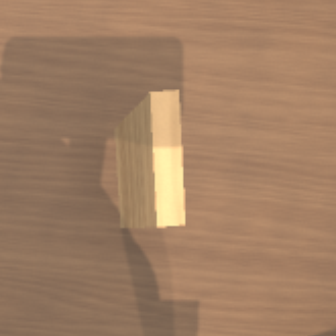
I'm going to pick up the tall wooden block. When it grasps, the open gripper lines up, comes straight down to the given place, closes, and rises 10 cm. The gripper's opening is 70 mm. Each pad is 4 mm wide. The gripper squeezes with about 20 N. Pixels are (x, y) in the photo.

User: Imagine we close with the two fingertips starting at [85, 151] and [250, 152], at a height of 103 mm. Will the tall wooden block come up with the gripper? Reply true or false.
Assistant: false
